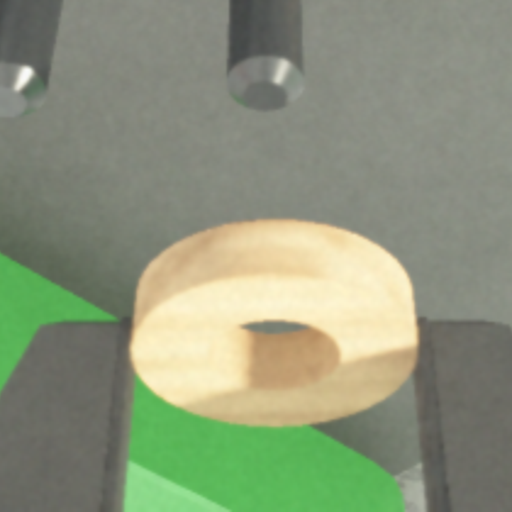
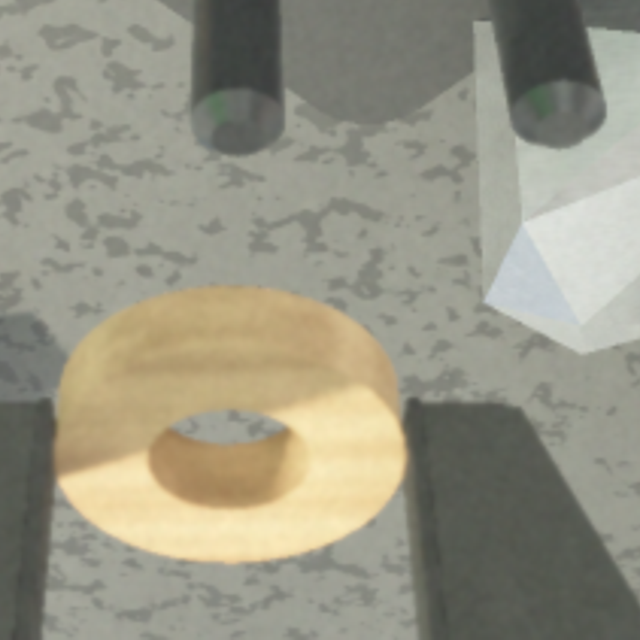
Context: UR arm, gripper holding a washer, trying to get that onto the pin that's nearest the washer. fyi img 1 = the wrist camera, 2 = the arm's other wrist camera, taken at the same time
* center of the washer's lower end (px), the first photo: (274, 298)
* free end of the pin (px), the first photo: (265, 96)
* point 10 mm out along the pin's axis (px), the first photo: (264, 192)
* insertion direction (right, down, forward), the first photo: [0.00, -0.63, 0.78]
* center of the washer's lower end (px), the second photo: (228, 395)
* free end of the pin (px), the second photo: (238, 138)
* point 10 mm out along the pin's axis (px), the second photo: (239, 257)
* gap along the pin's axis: 0.0197 m
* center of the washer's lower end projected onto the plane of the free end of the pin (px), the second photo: (227, 140)
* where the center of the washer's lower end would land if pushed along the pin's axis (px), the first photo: (273, 94)

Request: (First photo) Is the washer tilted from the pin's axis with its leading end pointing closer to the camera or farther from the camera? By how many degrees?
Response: 3° closer

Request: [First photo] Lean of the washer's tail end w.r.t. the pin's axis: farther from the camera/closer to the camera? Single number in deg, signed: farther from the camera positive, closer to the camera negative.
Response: +3

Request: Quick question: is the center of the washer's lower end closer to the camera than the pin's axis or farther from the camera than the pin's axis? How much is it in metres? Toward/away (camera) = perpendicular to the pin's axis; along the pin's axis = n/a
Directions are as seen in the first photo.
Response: 0.0003 m closer

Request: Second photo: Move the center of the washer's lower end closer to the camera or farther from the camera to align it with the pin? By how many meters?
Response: 0.0002 m closer
